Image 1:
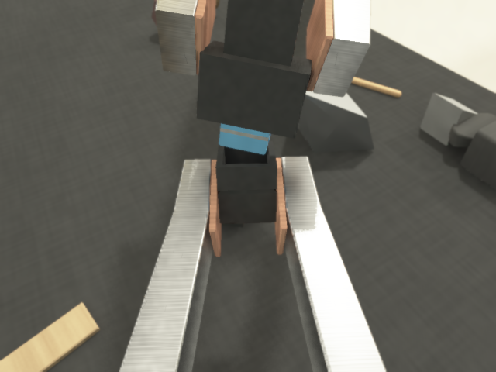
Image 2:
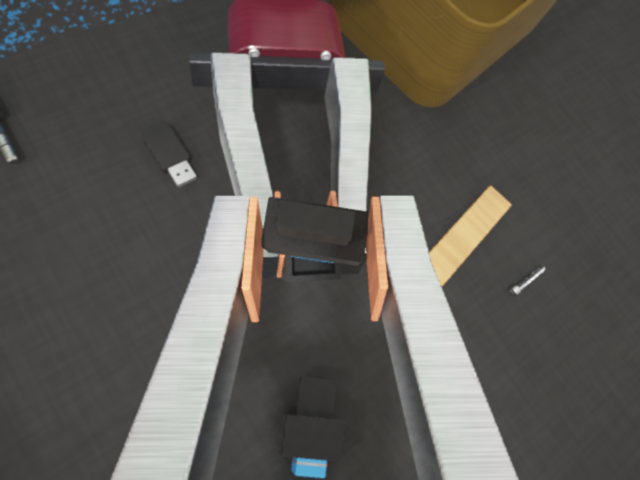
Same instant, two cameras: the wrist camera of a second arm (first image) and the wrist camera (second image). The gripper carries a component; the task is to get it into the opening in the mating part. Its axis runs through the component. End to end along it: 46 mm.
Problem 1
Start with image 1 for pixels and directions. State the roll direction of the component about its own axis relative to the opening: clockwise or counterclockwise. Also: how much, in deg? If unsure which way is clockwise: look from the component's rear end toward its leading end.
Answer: 11° clockwise
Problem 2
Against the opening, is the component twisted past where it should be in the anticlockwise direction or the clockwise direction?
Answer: clockwise
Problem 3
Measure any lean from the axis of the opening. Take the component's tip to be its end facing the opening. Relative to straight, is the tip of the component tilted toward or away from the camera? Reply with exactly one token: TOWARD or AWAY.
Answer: AWAY
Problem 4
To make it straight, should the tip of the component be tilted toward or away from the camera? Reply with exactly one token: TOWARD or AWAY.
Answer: TOWARD
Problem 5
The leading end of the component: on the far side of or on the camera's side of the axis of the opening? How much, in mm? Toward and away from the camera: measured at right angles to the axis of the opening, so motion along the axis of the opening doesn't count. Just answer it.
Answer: 5 mm to the camera's side
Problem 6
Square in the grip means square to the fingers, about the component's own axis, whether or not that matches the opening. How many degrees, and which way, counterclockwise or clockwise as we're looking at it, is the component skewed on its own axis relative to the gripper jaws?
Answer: 9 degrees clockwise
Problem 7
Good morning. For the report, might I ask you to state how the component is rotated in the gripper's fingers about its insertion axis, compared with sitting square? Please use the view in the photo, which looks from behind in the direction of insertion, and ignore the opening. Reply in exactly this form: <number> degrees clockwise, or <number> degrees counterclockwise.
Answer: 9 degrees clockwise
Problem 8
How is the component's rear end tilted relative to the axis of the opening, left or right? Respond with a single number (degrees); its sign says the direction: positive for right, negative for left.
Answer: 9
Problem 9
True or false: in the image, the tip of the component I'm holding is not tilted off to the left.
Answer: False
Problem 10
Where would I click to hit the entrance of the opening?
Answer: (246, 153)
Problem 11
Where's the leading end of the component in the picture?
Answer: (246, 139)
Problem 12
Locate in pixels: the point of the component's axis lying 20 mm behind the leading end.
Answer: (254, 80)
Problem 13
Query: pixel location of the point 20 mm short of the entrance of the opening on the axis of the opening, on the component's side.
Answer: (244, 97)
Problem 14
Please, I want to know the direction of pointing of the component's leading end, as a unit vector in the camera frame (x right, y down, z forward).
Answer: [-0.14, 0.81, 0.57]
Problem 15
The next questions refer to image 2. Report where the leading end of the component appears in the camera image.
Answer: (315, 239)
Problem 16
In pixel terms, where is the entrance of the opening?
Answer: (313, 253)
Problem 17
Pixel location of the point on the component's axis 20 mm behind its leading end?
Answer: (315, 232)
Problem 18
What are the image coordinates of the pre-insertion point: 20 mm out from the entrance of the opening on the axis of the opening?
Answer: (322, 253)
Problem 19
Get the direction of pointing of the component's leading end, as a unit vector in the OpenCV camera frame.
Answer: [-0.03, 0.11, 0.99]
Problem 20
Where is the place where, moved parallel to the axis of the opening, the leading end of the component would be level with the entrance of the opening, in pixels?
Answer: (312, 239)
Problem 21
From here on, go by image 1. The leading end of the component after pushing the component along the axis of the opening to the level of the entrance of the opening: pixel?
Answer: (246, 159)
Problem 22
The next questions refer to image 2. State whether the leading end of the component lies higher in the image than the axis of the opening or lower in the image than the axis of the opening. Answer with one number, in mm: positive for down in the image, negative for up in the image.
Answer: -5
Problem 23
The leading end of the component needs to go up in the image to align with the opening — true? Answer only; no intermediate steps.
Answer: no
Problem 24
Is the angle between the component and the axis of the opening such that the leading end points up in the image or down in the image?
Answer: down
